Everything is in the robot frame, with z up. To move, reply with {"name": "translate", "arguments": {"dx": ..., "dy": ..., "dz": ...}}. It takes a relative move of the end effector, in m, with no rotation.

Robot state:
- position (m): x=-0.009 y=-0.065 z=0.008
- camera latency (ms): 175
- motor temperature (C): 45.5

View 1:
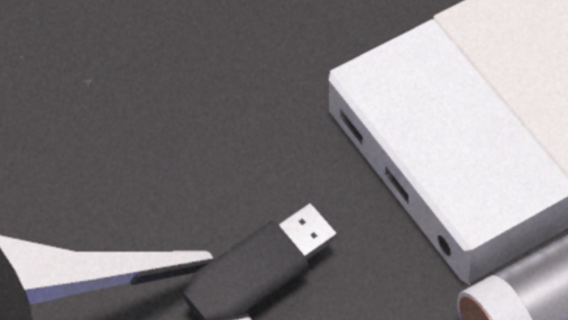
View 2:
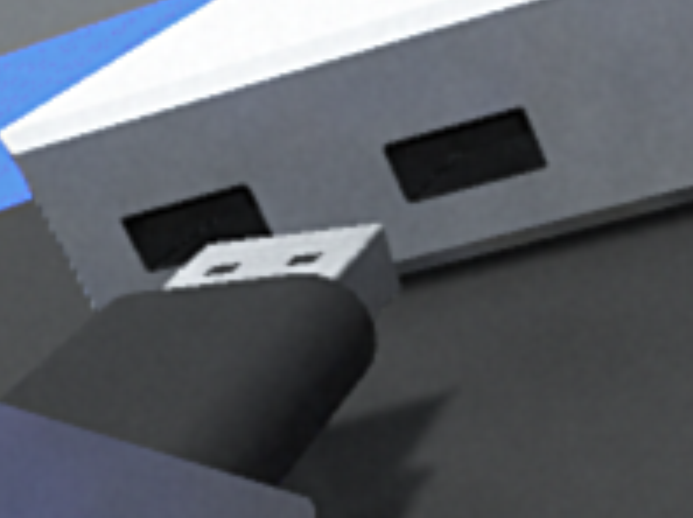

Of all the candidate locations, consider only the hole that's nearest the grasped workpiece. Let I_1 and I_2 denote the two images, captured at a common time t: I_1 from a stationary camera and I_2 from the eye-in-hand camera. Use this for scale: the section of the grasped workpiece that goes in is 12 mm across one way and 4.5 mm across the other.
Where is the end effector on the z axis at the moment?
0.008 m
